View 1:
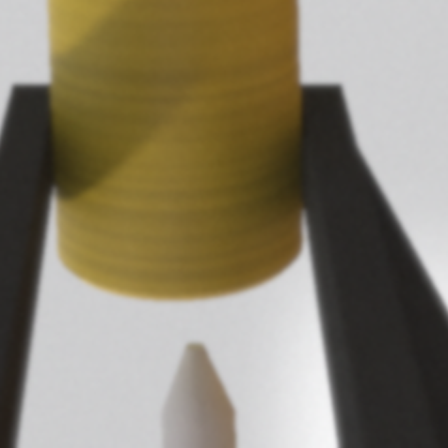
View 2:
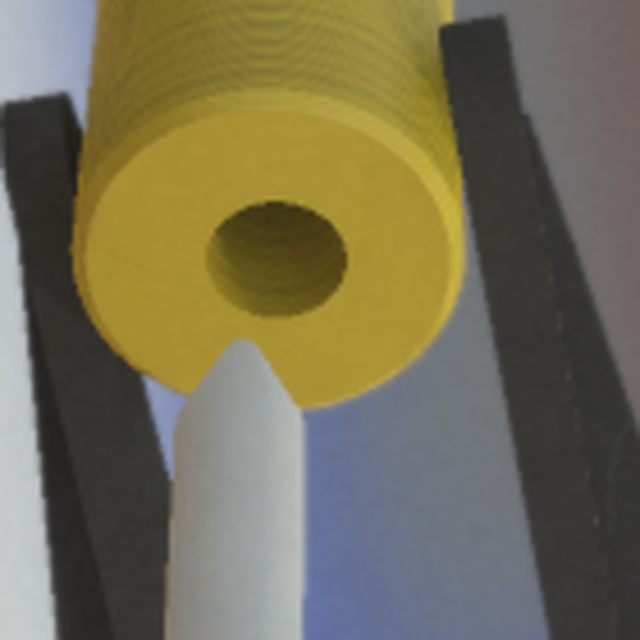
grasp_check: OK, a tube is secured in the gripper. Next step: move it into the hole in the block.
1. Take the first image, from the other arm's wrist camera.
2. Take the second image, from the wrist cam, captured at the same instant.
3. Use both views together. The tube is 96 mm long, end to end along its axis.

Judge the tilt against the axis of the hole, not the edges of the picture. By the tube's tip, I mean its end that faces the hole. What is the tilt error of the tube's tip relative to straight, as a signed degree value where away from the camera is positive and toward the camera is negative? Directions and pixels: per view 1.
+6°
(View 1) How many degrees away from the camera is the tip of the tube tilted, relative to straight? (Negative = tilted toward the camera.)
6°
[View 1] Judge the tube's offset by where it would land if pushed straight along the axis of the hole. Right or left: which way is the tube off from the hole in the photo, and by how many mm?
Right, 1.9 mm
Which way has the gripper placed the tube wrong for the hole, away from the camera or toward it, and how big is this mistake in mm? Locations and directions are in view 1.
Away from the camera, 1.2 mm.
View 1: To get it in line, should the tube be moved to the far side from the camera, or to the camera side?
To the camera side, 1.2 mm.
